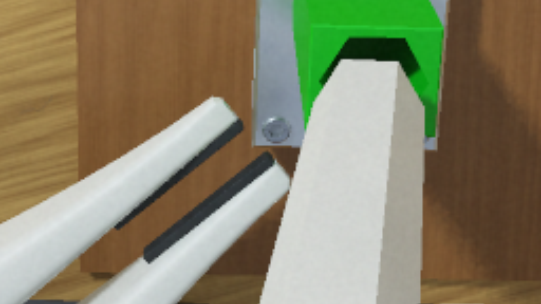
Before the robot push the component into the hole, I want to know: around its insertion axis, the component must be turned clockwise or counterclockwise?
Clockwise
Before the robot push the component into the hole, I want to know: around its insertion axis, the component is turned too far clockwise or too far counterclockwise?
Too far counterclockwise
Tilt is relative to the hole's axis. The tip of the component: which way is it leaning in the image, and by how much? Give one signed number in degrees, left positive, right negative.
-9.0°
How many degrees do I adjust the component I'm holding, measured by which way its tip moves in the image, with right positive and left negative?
-9.0°
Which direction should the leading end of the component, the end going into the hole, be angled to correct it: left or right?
left
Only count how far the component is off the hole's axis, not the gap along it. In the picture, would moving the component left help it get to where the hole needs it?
No
